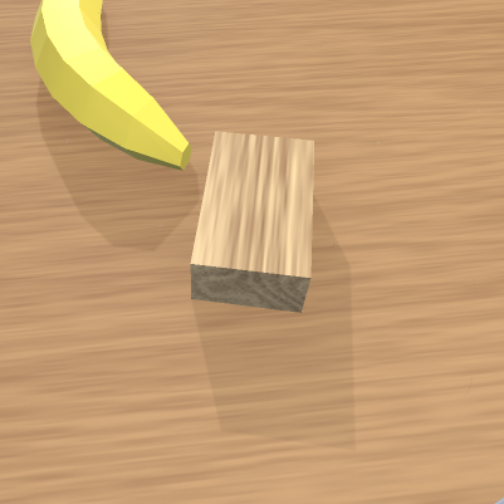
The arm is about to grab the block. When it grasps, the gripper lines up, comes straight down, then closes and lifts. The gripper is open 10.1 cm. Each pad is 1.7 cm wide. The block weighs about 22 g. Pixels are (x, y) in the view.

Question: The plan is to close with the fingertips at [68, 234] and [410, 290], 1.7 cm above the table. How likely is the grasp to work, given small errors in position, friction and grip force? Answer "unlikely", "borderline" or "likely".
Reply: borderline
